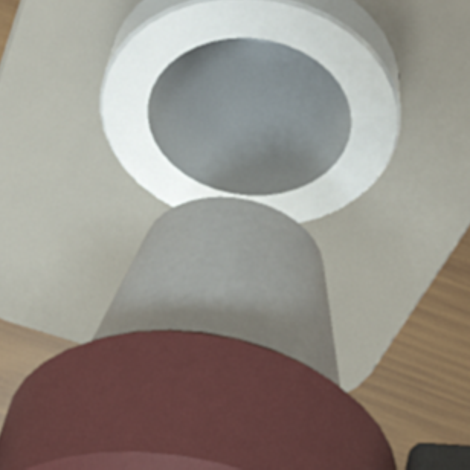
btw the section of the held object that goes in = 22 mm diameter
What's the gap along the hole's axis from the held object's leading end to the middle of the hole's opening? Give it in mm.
19.7 mm
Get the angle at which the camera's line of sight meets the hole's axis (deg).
41 degrees
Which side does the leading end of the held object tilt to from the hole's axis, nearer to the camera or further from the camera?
Nearer
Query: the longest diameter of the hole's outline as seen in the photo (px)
204 px
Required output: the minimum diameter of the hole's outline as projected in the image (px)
156 px
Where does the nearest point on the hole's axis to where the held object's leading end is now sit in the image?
(232, 262)
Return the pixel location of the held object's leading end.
(232, 262)
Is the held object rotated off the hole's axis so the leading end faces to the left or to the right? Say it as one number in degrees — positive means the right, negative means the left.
3
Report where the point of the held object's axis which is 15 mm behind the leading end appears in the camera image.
(207, 409)
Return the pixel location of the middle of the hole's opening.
(248, 120)
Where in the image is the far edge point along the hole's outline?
(240, 195)
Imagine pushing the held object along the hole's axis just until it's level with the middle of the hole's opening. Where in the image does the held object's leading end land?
(249, 120)
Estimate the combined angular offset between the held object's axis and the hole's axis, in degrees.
3 degrees
